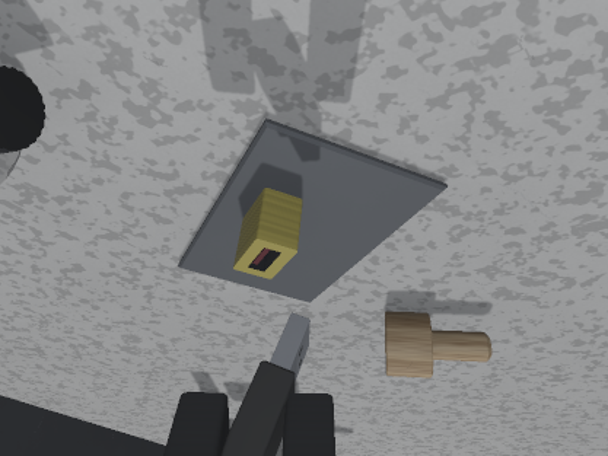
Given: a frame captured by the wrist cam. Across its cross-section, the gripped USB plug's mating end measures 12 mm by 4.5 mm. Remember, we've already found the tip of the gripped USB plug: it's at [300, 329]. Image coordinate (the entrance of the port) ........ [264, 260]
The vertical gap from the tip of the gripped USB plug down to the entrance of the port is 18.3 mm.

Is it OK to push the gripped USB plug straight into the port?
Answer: No. Swing the gripped USB plug's rear end 17° right and 7° farther from the camera, pivoting on its tip. Turn it 25° clockwise, as seen from its rear end. Move the gripped USB plug 10.6 mm left and 5.5 mm farther from the camera. Then slide it straight in.

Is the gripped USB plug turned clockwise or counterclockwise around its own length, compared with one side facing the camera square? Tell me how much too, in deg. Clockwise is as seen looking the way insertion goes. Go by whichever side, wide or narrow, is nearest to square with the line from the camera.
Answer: counterclockwise, 10°
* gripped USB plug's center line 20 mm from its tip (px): [262, 421]
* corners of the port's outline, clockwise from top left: [264, 247], [281, 252], [264, 272], [247, 267]
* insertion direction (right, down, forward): [0.07, -0.71, 0.70]
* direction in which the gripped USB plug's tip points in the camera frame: [0.35, -0.56, 0.75]
